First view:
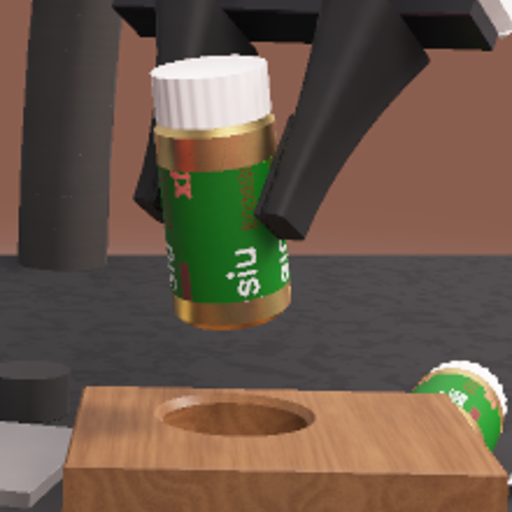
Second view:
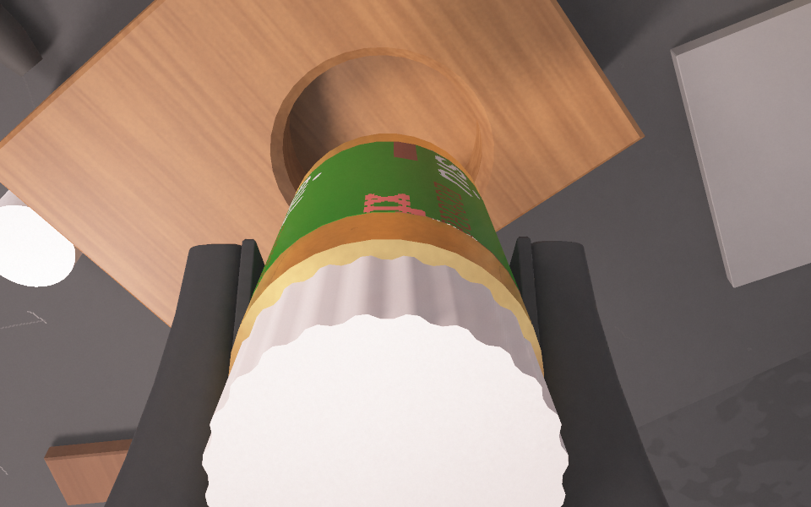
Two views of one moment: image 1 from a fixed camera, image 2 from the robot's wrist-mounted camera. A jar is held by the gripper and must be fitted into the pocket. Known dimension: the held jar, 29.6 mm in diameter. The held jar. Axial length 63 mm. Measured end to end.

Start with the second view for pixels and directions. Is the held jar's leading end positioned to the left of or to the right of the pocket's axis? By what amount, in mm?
right, 1.2 mm

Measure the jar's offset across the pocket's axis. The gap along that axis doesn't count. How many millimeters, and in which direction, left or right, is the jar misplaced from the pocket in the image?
1.2 mm, right

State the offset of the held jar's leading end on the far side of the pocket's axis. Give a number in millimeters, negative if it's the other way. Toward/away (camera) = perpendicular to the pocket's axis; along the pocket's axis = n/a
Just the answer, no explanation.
-0.5

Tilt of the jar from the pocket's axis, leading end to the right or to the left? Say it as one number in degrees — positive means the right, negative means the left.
0.0

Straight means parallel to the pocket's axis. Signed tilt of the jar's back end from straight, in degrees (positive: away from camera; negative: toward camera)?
-11.7°

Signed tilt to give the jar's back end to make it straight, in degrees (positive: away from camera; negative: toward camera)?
+11.7°
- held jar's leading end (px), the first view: (233, 311)
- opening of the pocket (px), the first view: (235, 413)
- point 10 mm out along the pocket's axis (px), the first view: (236, 374)
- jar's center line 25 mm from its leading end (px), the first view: (223, 215)
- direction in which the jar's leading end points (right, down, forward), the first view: [0.10, 0.97, 0.23]
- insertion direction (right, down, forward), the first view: [-0.03, 1.00, 0.07]
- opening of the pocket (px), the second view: (382, 157)
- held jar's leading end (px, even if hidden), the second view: (388, 226)
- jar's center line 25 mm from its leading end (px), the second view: (387, 290)
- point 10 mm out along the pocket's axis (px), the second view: (381, 182)
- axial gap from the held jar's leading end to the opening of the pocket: 26.1 mm
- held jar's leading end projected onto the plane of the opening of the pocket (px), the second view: (389, 155)
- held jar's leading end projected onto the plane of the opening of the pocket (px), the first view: (230, 413)
